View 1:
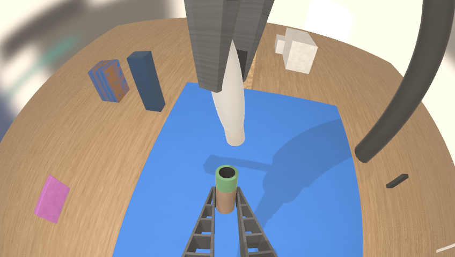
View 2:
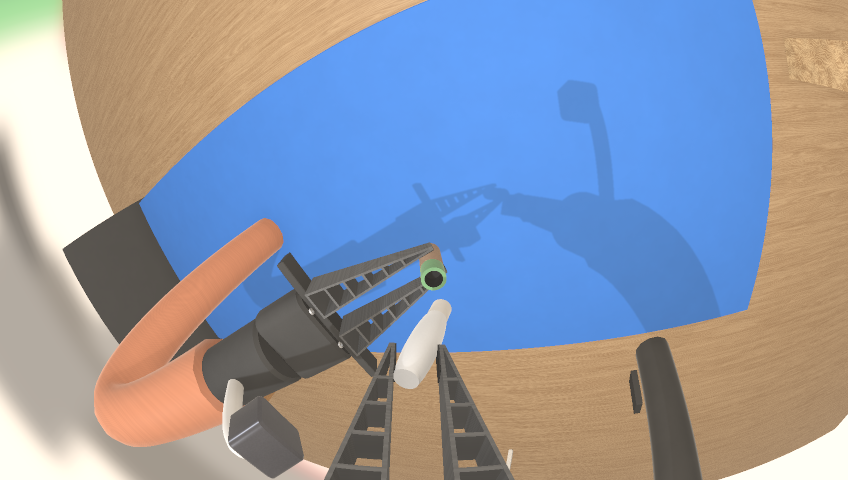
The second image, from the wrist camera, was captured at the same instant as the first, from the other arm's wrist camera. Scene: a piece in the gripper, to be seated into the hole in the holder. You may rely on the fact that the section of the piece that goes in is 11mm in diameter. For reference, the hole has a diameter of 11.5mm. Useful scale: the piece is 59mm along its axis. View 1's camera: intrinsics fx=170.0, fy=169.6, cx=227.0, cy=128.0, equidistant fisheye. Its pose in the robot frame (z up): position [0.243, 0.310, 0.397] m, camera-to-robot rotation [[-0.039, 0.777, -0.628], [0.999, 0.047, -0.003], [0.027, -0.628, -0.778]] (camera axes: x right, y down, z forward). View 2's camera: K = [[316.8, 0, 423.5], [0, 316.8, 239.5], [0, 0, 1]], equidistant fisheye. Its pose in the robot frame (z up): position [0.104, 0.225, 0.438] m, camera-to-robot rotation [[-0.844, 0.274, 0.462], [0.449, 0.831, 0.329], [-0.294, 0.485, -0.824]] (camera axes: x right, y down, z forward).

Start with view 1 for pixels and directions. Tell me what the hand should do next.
Swing the piece's back end 9° to the right and 17° further from the camera, pivoting on its tip. Shift the piece 4 mm to the left and 1 mm nearer to the camera. Then guide it straight in.
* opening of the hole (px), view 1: (226, 172)
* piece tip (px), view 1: (235, 139)
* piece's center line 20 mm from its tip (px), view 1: (231, 114)
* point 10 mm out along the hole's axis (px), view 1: (227, 161)
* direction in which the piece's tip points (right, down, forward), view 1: [0.14, 0.70, 0.70]
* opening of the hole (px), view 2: (433, 279)
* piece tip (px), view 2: (441, 307)
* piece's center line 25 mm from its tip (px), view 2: (429, 333)
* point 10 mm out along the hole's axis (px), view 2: (435, 286)
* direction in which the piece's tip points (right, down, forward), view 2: [0.29, -0.31, 0.91]
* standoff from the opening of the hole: 27 mm
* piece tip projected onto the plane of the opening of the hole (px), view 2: (437, 284)
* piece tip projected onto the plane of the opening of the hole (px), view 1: (233, 172)
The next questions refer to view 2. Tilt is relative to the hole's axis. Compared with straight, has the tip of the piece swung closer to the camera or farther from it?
farther
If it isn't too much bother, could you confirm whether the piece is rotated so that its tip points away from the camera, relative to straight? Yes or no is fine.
Yes
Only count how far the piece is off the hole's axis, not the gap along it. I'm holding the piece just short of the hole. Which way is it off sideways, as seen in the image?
Right.
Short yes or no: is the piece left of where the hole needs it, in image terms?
No
